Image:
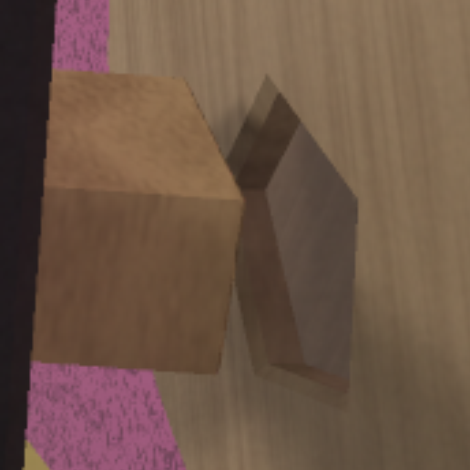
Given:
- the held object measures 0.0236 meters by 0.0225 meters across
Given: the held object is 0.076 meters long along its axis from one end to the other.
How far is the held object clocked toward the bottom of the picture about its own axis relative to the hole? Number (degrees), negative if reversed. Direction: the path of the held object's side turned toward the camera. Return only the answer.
5

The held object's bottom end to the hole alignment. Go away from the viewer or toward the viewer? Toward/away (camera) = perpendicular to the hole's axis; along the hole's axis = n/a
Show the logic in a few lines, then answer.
Leading end at [186, 228], hole at [283, 246]
Gap along the axis ≈ 6.7 mm
Pushed straight in, it lands at [267, 228]
Its miss has a component of 13.9 px away from the viewer
Scale that way ≈ 5.23 px/mm
Offset = 13.9 / 5.23 = 2.7 mm
So: Toward

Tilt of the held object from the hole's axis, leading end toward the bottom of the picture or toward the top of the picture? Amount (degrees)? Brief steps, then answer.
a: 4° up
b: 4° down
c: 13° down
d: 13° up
Leading end at [186, 228]
10 mm back along its center line: [67, 219]
If it were straight, that would be at [66, 228]
The difference has a component of 8.3 px toward the top of the picture
At about 12.43 px/mm, that's 8.3 / 12.43 = 0.7 mm
Its back end leans asin(0.7 / 10) = 4° that way, so its leading end points toward the bottom of the picture
So: b

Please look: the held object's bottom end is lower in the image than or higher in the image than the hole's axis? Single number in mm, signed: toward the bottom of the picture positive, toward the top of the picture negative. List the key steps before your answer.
Leading end at [186, 228], hole at [283, 246]
Gap along the axis ≈ 6.7 mm
Pushed straight in, it lands at [267, 228]
Its miss has a component of 18.0 px toward the top of the picture
Scale that way ≈ 12.7 px/mm
Offset = 18.0 / 12.7 = 1.4 mm
So: -1.4
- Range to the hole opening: 13.0 cm
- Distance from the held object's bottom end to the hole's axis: 3.0 mm
